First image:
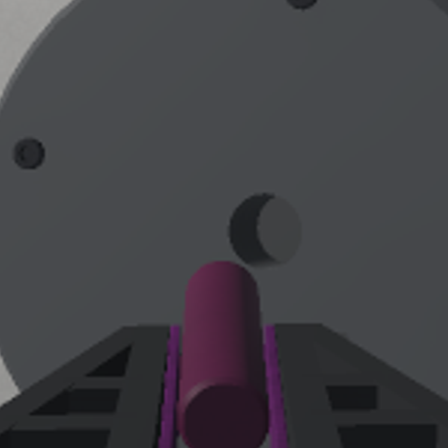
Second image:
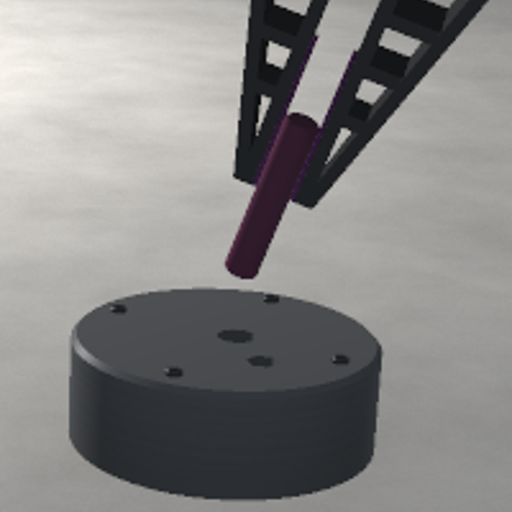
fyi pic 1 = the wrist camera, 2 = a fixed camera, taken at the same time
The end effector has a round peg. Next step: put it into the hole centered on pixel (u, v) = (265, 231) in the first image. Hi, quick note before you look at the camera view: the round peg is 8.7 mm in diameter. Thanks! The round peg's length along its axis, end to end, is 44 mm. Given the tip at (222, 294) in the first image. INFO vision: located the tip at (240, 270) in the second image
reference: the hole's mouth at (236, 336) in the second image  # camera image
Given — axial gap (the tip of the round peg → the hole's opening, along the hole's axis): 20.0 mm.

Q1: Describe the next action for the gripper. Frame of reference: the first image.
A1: Swing the round peg's rear end 14 degrees up in the image and 16 degrees away from the camera, pivoting on its tip. Move the round peg 6.7 mm up in the image. Then push it straight in.
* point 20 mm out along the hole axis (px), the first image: (215, 238)
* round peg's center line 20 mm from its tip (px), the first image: (222, 344)
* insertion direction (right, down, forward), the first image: [0.30, -0.09, 0.95]
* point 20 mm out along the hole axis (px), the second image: (240, 262)
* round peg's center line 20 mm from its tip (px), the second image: (267, 205)
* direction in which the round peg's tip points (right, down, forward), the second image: [-0.26, 0.80, 0.55]
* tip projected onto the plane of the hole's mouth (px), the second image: (236, 345)
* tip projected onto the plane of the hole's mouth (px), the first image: (271, 282)
